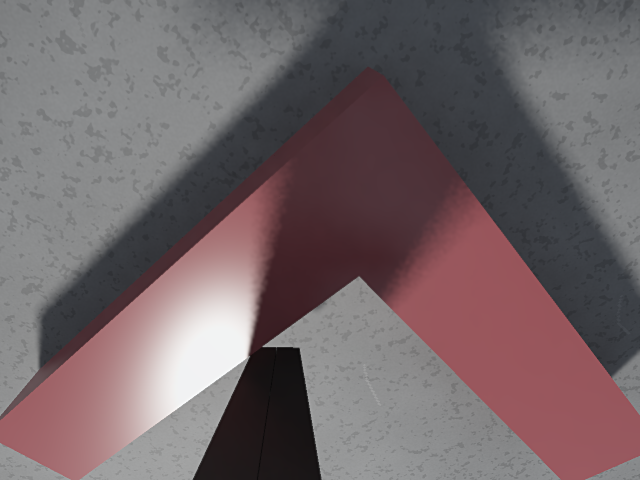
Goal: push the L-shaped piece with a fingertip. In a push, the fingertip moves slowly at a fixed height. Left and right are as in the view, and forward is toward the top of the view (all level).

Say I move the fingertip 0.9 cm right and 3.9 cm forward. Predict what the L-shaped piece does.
It slides, and turns clockwise by about 15° (seen from above).

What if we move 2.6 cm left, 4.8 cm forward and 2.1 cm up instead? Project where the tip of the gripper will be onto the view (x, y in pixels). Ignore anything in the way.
(106, 250)

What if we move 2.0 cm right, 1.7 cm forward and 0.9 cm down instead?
(349, 293)
